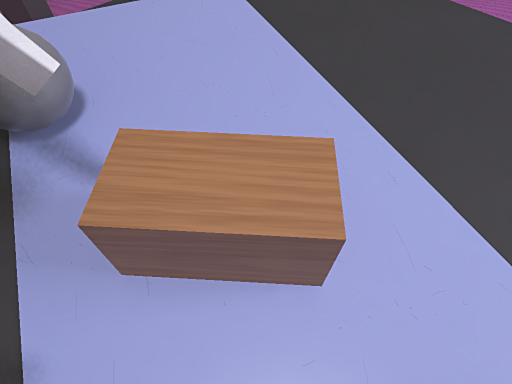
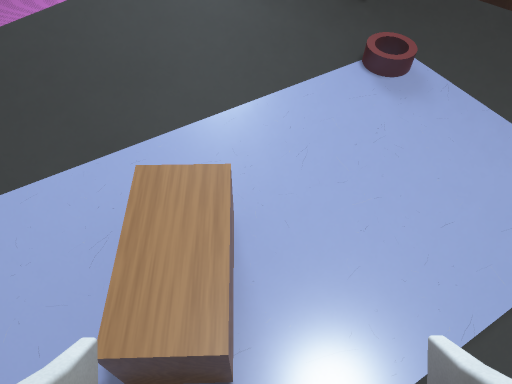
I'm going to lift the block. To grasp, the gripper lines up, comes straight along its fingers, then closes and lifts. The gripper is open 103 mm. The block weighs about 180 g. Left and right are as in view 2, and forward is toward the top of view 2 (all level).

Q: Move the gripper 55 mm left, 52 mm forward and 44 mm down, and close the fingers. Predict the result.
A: It's held firmly, and lifts cleanly.

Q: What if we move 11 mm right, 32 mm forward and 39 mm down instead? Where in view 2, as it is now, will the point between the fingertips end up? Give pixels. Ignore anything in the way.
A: (285, 309)

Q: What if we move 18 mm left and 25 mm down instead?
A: (213, 382)

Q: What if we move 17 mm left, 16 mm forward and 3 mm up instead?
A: (211, 313)

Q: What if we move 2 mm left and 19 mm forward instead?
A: (258, 306)

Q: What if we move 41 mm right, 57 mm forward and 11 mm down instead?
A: (356, 229)
